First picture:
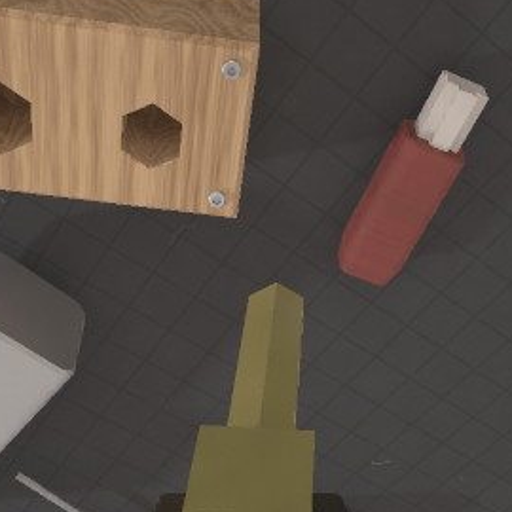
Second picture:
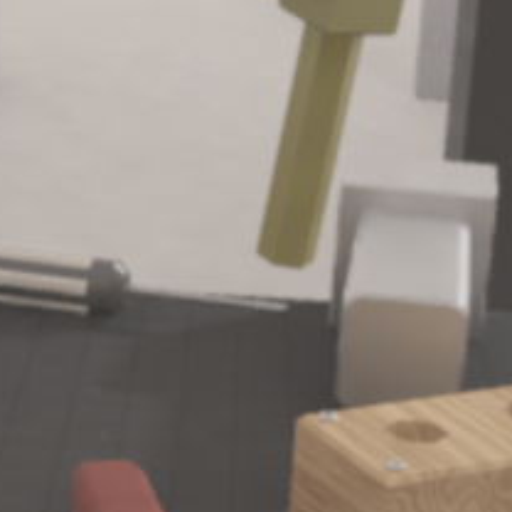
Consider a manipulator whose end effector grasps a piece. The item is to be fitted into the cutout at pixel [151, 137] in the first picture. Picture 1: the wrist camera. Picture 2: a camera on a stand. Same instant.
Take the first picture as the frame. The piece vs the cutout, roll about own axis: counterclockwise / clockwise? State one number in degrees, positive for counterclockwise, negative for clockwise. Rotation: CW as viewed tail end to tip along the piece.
8
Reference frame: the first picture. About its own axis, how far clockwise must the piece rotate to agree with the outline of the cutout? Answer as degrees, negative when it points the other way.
8
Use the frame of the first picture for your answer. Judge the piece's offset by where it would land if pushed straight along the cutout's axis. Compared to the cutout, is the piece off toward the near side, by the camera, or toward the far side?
Toward the far side, 16.5 mm.
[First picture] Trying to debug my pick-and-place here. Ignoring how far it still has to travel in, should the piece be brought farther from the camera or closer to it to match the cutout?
Closer
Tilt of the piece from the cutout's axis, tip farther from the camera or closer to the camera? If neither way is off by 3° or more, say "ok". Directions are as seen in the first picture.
farther
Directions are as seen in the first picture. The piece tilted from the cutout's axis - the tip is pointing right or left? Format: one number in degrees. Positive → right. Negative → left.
5
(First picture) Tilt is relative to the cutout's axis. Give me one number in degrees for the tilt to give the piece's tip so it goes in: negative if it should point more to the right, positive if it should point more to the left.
+5°
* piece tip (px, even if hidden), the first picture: [276, 310]
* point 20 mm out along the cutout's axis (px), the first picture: [144, 180]
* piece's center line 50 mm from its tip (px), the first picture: [259, 448]
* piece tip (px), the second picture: [284, 258]
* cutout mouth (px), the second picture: [416, 430]
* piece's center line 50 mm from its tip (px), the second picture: [330, 49]
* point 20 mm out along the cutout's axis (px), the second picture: [424, 351]
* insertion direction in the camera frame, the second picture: [-0.08, 0.94, 0.33]
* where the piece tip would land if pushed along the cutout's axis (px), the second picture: [272, 424]
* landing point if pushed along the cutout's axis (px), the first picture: [273, 211]
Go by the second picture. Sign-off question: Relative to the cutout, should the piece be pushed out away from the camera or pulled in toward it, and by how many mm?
Out away from the camera, 3.7 mm
